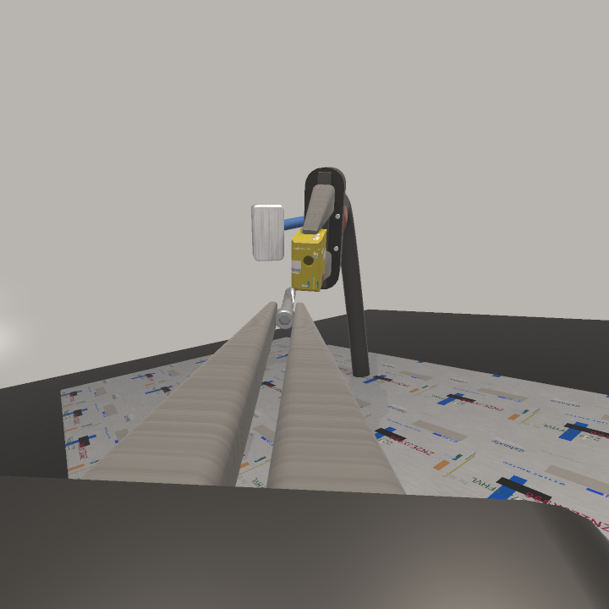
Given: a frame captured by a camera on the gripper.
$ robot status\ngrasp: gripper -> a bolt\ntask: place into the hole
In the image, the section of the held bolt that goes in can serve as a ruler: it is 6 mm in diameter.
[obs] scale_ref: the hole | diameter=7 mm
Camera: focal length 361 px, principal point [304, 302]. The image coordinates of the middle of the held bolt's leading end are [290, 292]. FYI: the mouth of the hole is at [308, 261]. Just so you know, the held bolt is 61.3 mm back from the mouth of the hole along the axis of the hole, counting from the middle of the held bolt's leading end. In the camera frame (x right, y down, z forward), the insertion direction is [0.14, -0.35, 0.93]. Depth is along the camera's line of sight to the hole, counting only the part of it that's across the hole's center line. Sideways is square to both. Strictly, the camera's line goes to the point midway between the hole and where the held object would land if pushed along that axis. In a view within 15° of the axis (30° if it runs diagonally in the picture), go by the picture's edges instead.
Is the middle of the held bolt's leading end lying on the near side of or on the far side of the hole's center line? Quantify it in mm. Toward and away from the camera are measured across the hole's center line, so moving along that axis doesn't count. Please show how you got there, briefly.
Leading end at [290, 292], hole at [308, 261]
Gap along the axis ≈ 61.3 mm
Pushed straight in, it lands at [305, 263]
Its miss has a component of 3.5 px to the far side
Scale that way ≈ 1.38 px/mm
Offset = 3.5 / 1.38 = 2.5 mm
Answer: Far side, 2.5 mm
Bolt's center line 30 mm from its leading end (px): [285, 313]
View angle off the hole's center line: 16°
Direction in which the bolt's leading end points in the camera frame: [0.04, -0.36, 0.93]
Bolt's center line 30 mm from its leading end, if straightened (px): [279, 313]
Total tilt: 6°
